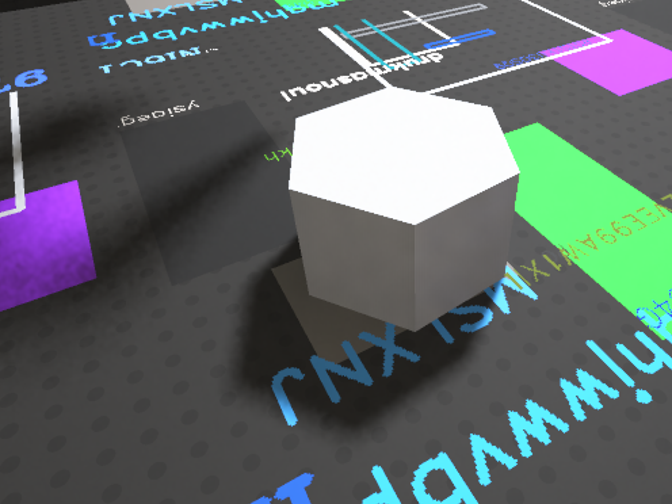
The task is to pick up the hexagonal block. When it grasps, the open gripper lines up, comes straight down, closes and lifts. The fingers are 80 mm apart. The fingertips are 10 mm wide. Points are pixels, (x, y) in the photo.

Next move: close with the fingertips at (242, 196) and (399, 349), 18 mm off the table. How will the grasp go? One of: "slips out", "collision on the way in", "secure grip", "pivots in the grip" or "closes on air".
slips out
